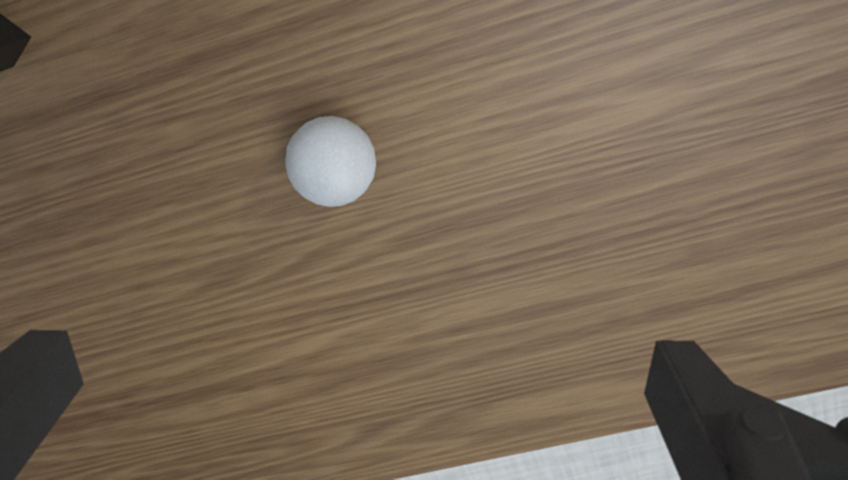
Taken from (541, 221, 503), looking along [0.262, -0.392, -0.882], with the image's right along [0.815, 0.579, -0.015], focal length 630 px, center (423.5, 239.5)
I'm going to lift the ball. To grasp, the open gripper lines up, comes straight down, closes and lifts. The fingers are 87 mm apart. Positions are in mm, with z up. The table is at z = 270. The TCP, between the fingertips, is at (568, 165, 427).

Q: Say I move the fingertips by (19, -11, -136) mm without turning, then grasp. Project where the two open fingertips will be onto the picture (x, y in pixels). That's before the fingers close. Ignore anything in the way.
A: (307, 161) and (551, 164)

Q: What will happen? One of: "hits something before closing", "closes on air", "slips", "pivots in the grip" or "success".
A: hits something before closing

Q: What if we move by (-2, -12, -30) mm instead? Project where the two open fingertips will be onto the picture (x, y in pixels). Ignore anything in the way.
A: (119, 298) and (553, 305)
